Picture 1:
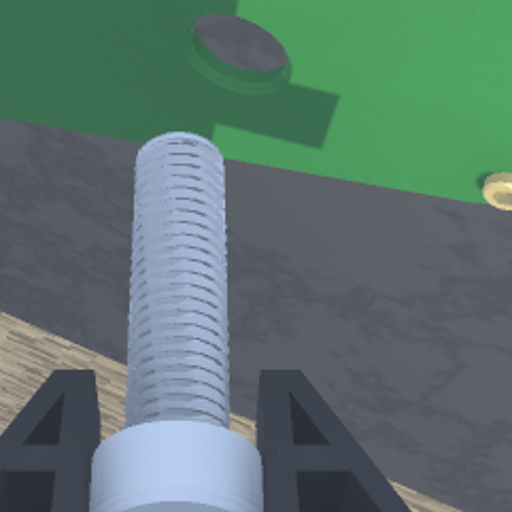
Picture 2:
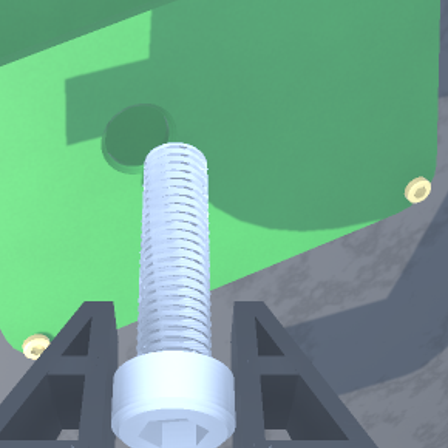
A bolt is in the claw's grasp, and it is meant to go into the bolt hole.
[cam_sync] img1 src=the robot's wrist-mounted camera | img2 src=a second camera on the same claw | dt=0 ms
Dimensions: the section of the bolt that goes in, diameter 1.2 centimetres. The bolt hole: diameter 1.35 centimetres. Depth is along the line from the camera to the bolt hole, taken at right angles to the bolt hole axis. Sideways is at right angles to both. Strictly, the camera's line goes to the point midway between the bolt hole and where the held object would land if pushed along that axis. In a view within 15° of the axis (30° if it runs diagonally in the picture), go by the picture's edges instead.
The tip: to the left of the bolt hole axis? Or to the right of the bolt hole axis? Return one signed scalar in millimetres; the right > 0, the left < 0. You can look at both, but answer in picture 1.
-1.4
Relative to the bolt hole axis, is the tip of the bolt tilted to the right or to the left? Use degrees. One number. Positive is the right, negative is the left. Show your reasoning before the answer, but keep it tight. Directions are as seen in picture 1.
Tip at (179, 162)
50 mm back along its center line: (176, 497)
If it were straight, that would be at (34, 509)
The difference has a component of 120.7 px to the right
At about 8.88 px/mm, that's 120.7 / 8.88 = 13.6 mm
Its tail end leans asin(13.6 / 50) = 16° that way, so its tip points to the left
So: -16
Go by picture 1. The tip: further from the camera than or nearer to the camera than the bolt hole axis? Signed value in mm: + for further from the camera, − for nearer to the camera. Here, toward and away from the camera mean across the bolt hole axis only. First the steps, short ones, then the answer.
Picture 1: tip at (179, 162), bolt hole at (235, 56)
Picture 2: tip at (175, 164), bolt hole at (139, 139)
Let g be the gap along the axis, d the offset away from picture 1's camera, and s the offset to the right in picture 1
s ≈ -1.4 mm
In picture 1 it looks 15.2 mm out along the axis: 0.81 g + 0.58 d = 15.2
In picture 2 it looks 7.2 mm out along the axis: 0.56 g - 0.66 d - 0.5 s = 7.2
Solving: g = 16.1 mm, d = 3.8 mm
So: 3.8
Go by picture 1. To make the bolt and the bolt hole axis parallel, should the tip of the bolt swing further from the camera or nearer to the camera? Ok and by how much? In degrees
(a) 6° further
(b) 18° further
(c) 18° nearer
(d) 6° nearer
c
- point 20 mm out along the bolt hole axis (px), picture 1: (184, 179)
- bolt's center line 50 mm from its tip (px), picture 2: (173, 404)
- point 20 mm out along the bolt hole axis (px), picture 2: (171, 193)
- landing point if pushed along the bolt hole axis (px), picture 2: (149, 122)
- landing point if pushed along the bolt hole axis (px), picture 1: (219, 67)
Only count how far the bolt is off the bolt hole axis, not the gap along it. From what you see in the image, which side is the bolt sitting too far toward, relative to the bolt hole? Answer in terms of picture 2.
The right
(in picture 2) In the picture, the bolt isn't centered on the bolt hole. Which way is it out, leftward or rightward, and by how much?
Rightward, 3.4 mm
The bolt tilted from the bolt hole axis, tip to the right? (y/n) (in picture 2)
yes
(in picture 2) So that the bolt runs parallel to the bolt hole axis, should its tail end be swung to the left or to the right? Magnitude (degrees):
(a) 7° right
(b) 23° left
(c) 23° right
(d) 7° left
c
